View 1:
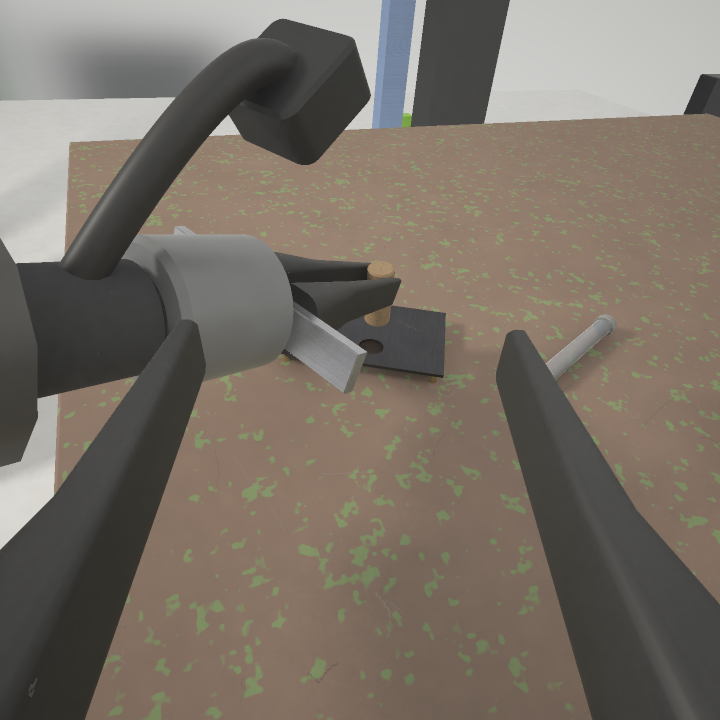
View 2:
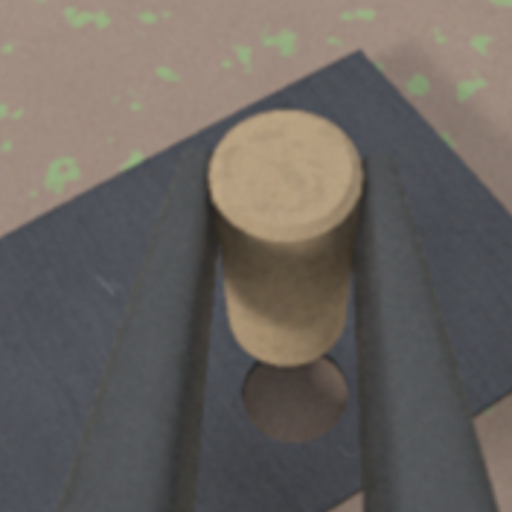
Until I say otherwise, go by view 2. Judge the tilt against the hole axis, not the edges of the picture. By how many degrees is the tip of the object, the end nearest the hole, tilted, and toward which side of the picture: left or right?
2° to the left
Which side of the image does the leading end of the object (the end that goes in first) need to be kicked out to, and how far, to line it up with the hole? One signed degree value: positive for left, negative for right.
-2°
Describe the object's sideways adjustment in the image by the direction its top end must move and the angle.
Left, 2°
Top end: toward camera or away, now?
toward
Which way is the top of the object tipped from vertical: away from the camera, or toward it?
toward
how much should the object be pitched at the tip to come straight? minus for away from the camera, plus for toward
+5°
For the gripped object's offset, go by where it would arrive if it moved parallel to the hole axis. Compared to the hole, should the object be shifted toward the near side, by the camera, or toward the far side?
Toward the near side, 3.3 mm.
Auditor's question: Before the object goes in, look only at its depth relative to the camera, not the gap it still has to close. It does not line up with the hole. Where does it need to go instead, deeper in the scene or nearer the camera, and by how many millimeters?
Nearer the camera, 3.3 mm
